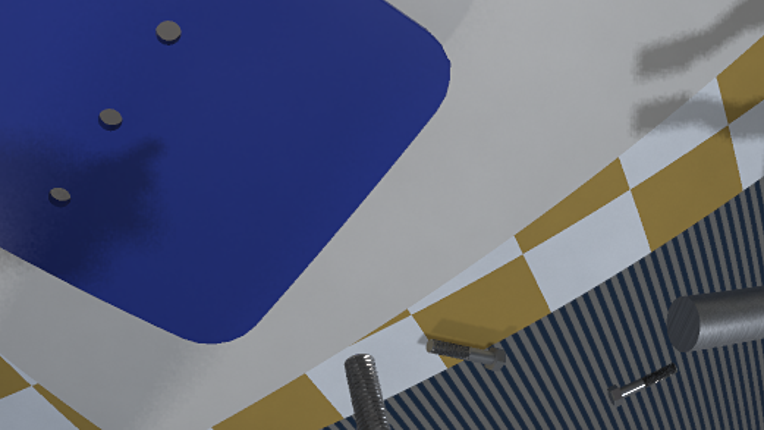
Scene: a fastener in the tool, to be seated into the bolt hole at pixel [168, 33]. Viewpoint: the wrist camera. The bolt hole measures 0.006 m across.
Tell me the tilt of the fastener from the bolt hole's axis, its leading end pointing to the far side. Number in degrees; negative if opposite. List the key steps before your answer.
Leading end at (358, 361)
10 mm back along its center line: (370, 413)
If it were straight, that would be at (370, 406)
The difference has a component of 8.5 px to the far side
At about 4.25 px/mm, that's 8.5 / 4.25 = 2.0 mm
Its rear end leans asin(2.0 / 10) = 12° that way, so its leading end points to the near side
=> -12
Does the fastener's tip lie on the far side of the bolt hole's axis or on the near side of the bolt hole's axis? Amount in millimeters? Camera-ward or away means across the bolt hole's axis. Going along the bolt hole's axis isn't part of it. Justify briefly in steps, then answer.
Leading end at (358, 361), bolt hole at (168, 33)
Gap along the axis ≈ 80.1 mm
Pushed straight in, it lands at (298, 134)
Its miss has a component of 115.1 px to the far side
Scale that way ≈ 3.84 px/mm
Offset = 115.1 / 3.84 = 30.0 mm
=> 30.0 mm to the far side
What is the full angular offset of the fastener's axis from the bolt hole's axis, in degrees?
11
